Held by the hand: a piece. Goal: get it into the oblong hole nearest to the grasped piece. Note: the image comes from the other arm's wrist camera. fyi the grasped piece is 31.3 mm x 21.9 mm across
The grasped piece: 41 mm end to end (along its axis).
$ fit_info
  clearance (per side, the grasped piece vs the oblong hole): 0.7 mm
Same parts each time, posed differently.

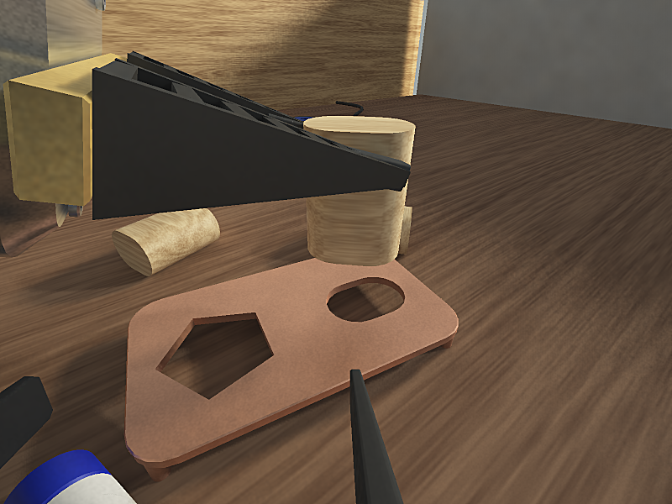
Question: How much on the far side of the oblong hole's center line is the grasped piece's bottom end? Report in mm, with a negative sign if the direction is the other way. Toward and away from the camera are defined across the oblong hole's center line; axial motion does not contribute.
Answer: -5

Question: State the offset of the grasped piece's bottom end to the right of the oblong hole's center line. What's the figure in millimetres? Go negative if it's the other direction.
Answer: -6

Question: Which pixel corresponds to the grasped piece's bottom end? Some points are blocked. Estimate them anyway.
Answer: (352, 247)

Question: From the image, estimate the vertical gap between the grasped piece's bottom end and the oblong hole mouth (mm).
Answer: 26 mm

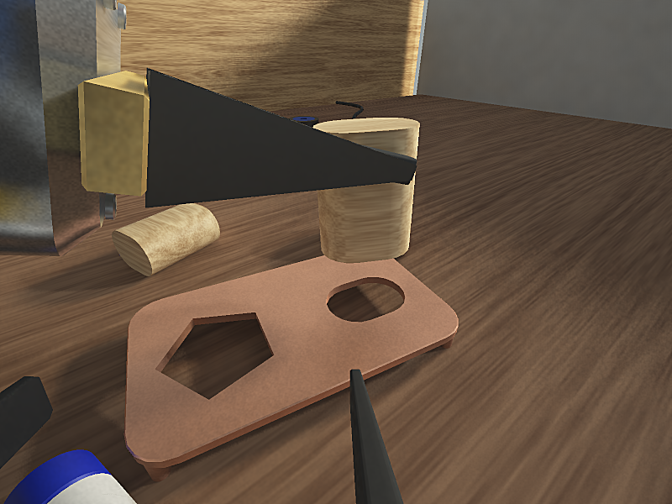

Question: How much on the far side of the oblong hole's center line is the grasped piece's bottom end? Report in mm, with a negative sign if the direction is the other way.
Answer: -1

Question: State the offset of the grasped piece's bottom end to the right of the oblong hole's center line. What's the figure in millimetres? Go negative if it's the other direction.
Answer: -2

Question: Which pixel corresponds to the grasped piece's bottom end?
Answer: (364, 245)

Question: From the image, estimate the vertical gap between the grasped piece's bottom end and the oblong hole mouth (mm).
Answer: 25 mm

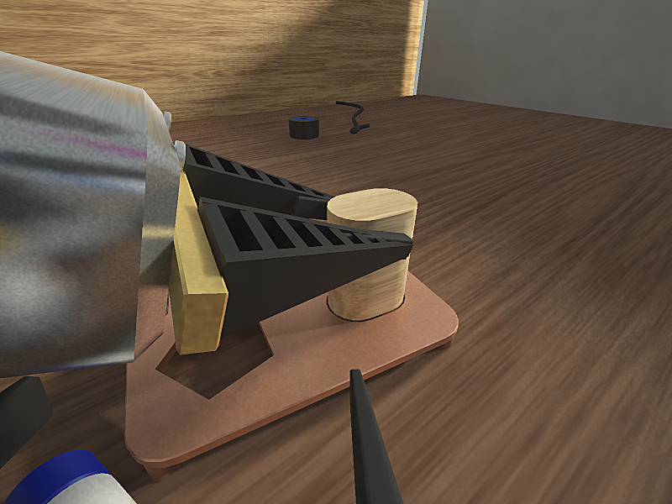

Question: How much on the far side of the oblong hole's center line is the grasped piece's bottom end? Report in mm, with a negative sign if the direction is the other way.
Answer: 0

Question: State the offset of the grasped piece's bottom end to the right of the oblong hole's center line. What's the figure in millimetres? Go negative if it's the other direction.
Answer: 0

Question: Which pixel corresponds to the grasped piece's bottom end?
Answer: (365, 297)

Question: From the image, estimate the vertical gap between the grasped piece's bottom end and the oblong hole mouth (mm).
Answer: 0 mm

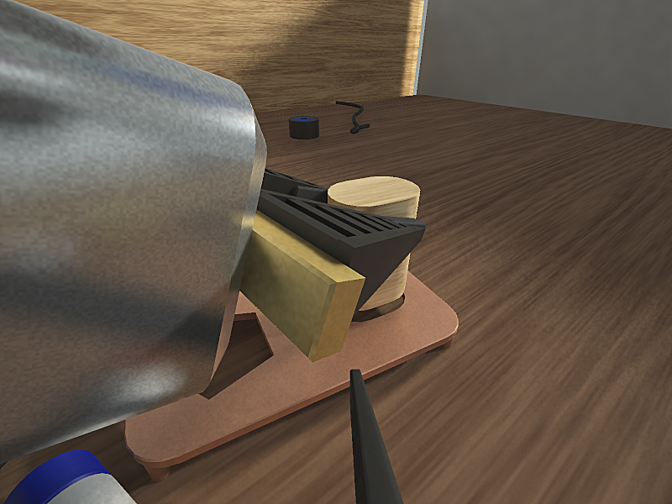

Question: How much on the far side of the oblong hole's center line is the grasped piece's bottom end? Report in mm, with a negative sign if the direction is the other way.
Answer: 0

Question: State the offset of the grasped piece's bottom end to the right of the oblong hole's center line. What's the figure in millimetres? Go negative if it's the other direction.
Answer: 0

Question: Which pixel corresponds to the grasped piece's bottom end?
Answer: (366, 288)

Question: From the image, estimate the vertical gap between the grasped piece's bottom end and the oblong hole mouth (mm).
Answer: 5 mm

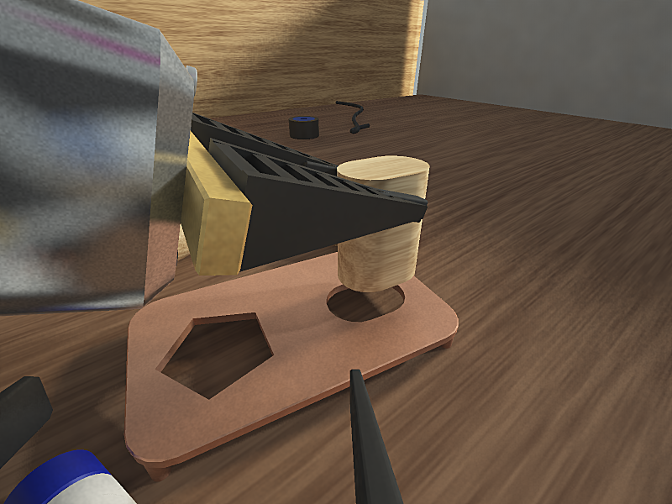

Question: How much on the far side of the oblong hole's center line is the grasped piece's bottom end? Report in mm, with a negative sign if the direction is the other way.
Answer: +3

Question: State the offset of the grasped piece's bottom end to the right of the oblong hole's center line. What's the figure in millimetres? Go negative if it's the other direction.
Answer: +3

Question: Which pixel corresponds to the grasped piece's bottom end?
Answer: (376, 271)

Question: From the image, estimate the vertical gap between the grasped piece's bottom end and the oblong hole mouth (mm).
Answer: 11 mm

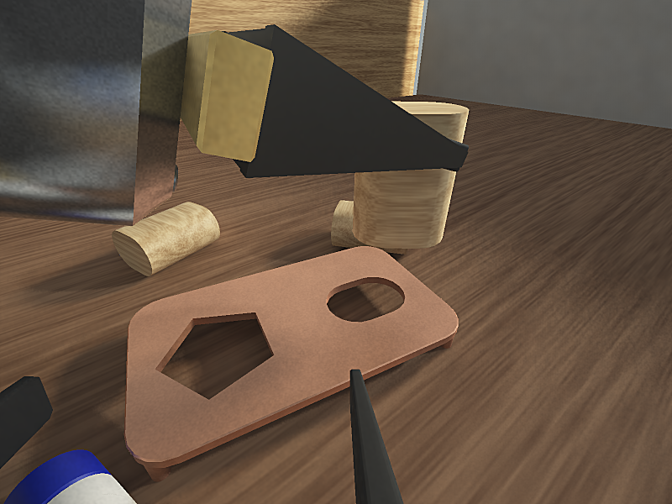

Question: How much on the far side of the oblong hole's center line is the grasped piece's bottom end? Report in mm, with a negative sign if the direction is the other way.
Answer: +2

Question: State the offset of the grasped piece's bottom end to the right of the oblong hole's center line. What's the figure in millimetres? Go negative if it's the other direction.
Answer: +9

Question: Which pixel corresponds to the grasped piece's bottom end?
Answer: (396, 232)

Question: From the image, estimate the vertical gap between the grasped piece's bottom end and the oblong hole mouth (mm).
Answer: 30 mm

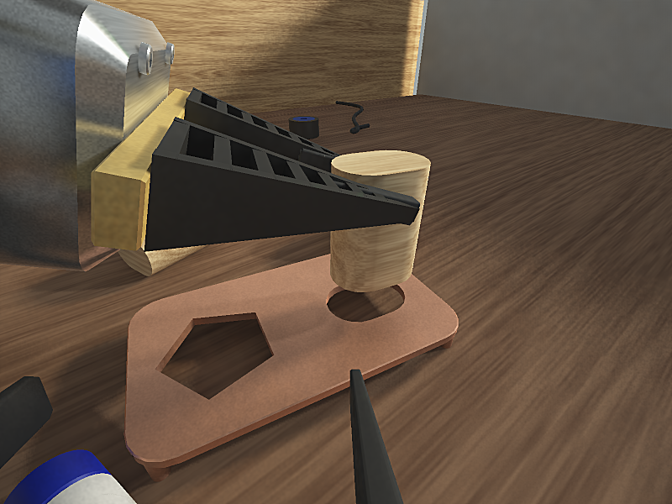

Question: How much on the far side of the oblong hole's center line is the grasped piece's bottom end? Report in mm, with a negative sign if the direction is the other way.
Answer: -2

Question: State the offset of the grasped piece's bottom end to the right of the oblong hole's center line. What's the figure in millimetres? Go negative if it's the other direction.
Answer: +1

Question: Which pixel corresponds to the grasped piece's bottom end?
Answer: (371, 270)

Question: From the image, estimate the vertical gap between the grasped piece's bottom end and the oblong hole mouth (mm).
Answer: 15 mm

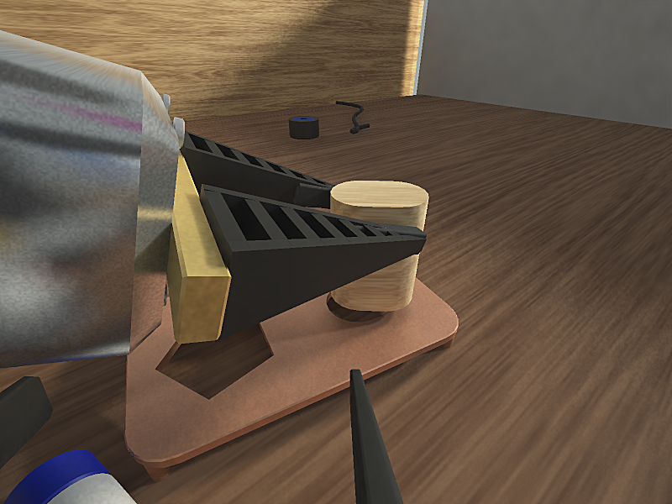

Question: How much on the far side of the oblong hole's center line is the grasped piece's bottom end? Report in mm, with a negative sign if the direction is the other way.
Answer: -2

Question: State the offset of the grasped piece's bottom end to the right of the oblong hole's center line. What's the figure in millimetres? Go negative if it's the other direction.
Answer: +2

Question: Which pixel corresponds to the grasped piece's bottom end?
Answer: (371, 291)

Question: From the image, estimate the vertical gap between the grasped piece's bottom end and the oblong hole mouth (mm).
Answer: 5 mm
